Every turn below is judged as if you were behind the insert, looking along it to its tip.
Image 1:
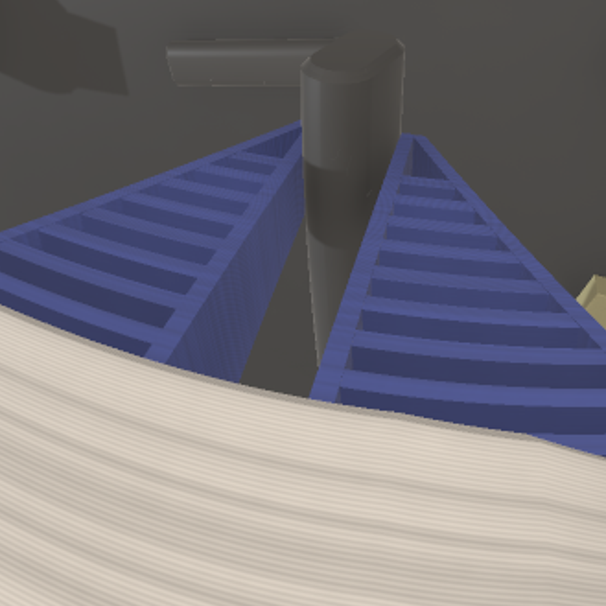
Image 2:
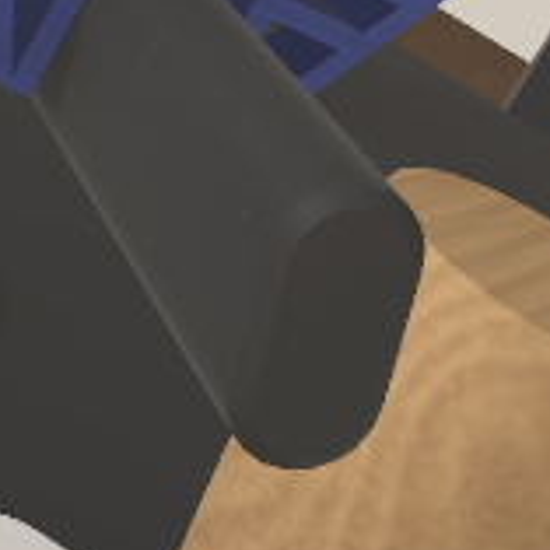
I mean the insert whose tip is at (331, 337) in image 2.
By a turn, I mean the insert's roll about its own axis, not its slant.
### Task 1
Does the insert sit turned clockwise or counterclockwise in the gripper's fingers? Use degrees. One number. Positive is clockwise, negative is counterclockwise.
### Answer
15

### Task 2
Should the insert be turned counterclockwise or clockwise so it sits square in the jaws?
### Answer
Counterclockwise
